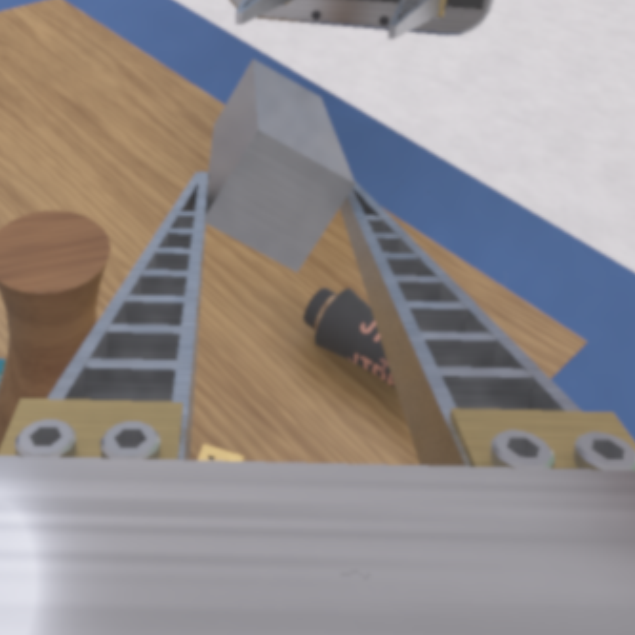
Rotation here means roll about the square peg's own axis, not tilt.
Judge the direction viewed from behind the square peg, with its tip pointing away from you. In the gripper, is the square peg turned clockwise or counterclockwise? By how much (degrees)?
28° clockwise
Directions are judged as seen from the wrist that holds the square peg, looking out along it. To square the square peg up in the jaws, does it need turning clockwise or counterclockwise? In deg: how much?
28° counterclockwise
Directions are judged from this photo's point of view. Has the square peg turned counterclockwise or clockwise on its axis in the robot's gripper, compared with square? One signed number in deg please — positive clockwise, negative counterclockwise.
+28
